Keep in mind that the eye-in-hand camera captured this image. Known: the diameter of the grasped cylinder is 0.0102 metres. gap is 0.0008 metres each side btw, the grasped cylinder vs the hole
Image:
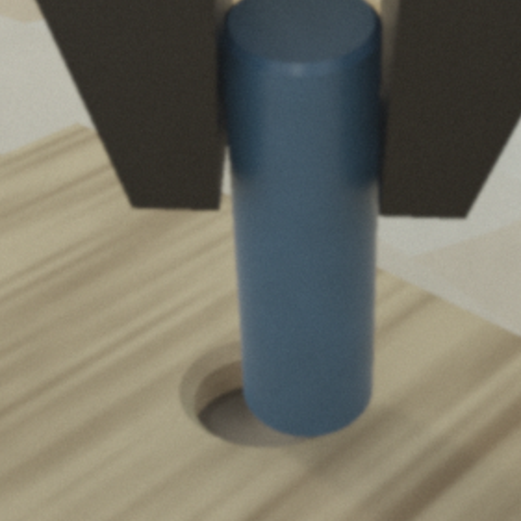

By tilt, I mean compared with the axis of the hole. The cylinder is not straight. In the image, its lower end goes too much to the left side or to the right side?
right

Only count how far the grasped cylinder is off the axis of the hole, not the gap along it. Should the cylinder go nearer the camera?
No

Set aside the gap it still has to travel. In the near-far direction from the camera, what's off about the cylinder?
It's too near the camera.

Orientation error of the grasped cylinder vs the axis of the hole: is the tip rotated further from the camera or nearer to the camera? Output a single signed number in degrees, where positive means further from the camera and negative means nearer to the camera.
11

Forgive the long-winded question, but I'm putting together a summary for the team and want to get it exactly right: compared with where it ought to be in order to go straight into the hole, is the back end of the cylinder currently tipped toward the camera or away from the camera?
Toward

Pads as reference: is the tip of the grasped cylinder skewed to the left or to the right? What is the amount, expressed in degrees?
right, 2 deg

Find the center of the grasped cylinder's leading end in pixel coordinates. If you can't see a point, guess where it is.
(308, 389)

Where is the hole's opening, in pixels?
(265, 389)

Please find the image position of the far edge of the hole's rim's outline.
(267, 346)

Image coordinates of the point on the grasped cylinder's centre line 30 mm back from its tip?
(302, 87)

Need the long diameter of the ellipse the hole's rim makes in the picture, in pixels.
144 px

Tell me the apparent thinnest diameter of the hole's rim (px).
91 px

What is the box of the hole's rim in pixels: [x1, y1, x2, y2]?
[193, 346, 337, 437]

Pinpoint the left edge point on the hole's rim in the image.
(193, 388)

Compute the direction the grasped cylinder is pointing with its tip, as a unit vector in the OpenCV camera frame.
[0.00, 0.77, 0.64]

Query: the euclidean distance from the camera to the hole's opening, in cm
11.2 cm

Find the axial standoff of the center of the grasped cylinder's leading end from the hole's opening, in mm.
2.3 mm

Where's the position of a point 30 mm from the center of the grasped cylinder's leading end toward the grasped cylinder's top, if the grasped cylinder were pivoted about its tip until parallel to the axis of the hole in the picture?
(321, 41)

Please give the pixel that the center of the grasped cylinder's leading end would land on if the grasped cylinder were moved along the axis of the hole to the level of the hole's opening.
(307, 412)
